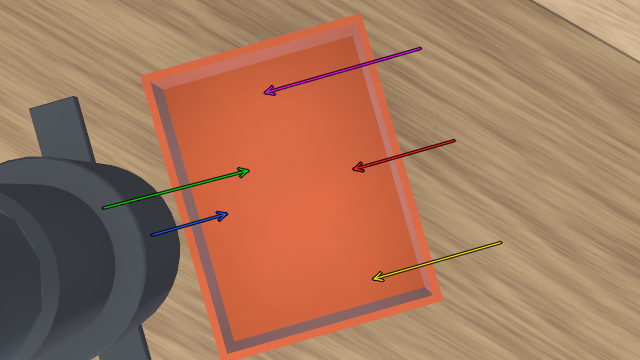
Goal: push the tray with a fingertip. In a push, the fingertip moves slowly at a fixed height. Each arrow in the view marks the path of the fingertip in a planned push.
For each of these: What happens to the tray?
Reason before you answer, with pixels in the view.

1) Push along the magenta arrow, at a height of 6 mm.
Center of mass: [293, 188]
Path: [420, 48] to [265, 92]
Looking along the push, its line passes 53 mm right of the center of mass.
Pushing on the right turns it counterclockwise.
Answer: It slides, and turns counterclockwise by about 30° (seen from above).
